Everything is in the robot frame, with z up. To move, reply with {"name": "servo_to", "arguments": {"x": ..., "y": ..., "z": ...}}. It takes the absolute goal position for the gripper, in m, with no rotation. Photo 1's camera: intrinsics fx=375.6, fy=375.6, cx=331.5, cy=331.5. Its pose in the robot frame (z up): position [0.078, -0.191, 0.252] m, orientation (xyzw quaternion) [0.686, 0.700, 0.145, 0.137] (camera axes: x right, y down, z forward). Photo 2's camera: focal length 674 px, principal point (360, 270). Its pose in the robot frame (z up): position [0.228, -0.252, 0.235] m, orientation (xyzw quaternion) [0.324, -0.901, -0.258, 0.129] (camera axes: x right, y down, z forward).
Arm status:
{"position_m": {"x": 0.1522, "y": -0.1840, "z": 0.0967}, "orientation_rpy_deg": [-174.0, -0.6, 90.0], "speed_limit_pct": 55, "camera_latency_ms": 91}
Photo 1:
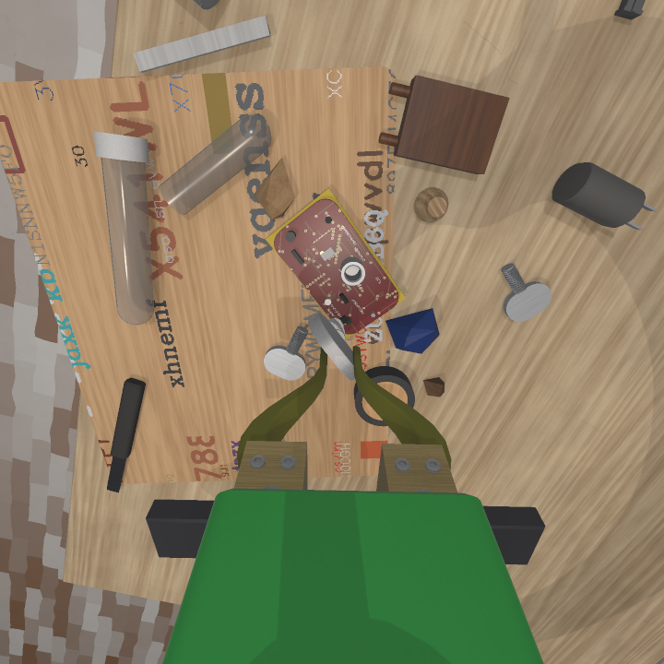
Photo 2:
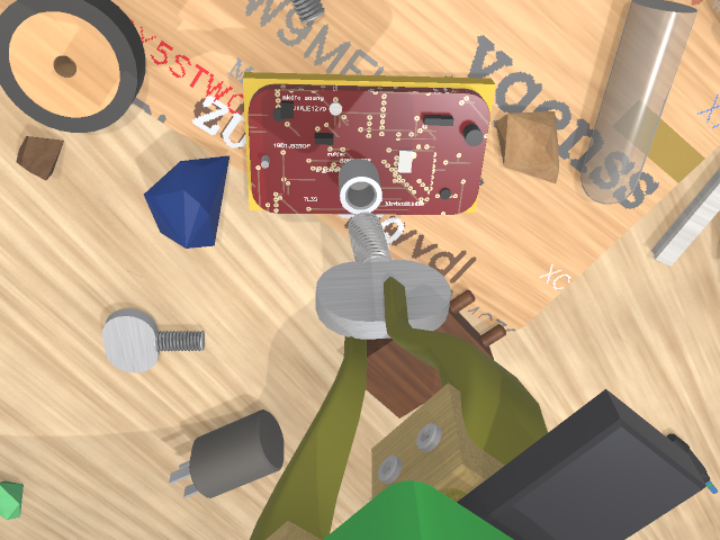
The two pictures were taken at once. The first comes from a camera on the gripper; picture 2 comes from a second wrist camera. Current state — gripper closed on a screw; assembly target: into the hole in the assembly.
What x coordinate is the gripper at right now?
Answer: 0.1522 m
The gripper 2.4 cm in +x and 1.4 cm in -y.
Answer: {"name": "servo_to", "arguments": {"x": 0.1762, "y": -0.1980, "z": 0.0967}}
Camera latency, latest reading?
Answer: 91 ms
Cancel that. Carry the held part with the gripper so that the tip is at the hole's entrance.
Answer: {"name": "servo_to", "arguments": {"x": 0.1373, "y": -0.1711, "z": 0.0399}}
